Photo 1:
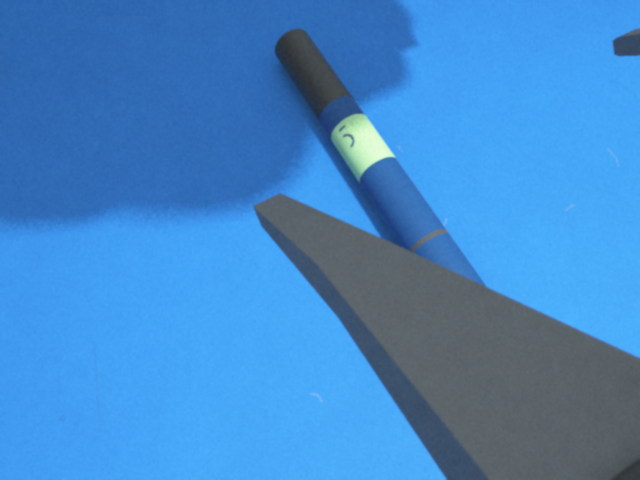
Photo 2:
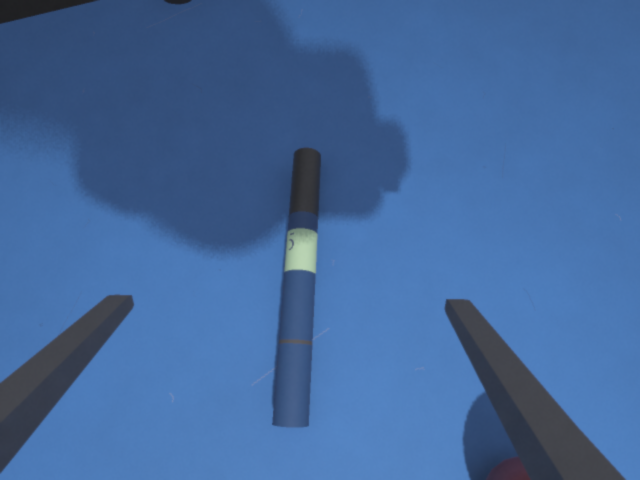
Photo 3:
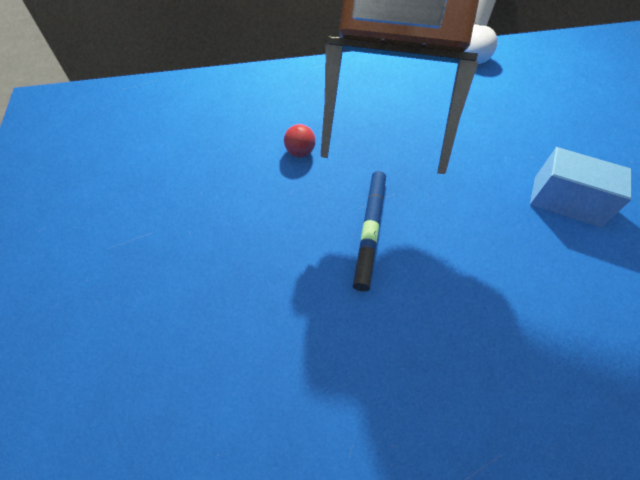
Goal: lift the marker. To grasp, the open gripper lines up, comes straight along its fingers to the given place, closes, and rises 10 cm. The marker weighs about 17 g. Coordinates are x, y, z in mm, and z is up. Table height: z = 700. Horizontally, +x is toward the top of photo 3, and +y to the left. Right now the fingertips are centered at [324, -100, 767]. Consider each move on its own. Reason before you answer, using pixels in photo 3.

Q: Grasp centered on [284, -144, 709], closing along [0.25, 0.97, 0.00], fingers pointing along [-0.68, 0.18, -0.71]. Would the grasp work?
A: Open fingertips: [369, 226] and [472, 248]
Their height above the table: 9 mm
Way in: a finger hits the marker at [372, 215].
Answer: No

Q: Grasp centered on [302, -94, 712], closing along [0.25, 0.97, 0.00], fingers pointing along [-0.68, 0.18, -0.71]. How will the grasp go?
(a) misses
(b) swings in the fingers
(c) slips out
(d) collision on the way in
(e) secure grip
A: Open fingertips: [320, 209] and [419, 231]
Their height above the table: 12 mm
Way in: clear.
The fingers overlap it by 8 mm from their tips.
Width at the pads: 14 mm
Once gripped, the pads press on it about 15° from head-on.
Weight: about 17 g
Center of mass: [371, 226]
The pads can hold that.
Answer: e

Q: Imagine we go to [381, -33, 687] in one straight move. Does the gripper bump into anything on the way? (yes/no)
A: Path of the gripper's tip: [381, 165] to [310, 178]
Height above the table: 67 mm to -13 mm
After 74 mm, a finger hits the marker at [380, 180].
Answer: yes

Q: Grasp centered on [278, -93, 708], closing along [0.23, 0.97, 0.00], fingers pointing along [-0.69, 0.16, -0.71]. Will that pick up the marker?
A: Open fingertips: [319, 232] and [421, 252]
Their height above the table: 8 mm
Way in: clear.
The fingers overlap it by 14 mm from their tips.
Width at the pads: 15 mm
Once gripped, the pads press on it head-on.
Weight: about 17 g
Center of mass: [371, 226]
The pads can hold that.
Answer: Yes

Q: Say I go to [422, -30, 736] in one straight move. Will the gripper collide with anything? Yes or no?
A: Path of the gripper's tip: [381, 165] to [308, 121]
Height above the table: 67 mm to 36 mm
Nothing is in the way.
Answer: No

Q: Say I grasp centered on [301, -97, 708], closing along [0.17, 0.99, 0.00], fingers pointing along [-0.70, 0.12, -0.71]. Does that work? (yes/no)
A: Open fingertips: [322, 215] and [422, 230]
Their height above the table: 8 mm
Way in: clear.
The fingers overlap it by 14 mm from their tips.
Width at the pads: 15 mm
Once gripped, the pads press on it head-on.
Weight: about 17 g
Center of mass: [371, 226]
The pads can hold that.
Answer: yes

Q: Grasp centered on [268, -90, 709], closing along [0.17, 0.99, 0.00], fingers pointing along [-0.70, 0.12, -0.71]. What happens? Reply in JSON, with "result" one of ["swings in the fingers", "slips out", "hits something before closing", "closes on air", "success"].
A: Open fingertips: [316, 242] and [420, 258]
Their height above the table: 9 mm
Way in: clear.
The fingers overlap it by 12 mm from their tips.
Width at the pads: 15 mm
Once gripped, the pads press on it head-on.
Weight: about 17 g
Center of mass: [371, 226]
The pads can hold that.
Answer: {"result": "success"}

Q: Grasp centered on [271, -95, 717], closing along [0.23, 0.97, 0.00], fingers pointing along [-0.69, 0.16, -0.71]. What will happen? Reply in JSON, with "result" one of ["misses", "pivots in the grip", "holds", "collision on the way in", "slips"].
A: Open fingertips: [321, 232] and [427, 254]
Their height above the table: 17 mm
Way in: clear.
The fingers overlap it by 1 mm from their tips.
They meet a corner or a slope.
That's too steep for friction to hold.
Answer: {"result": "slips"}
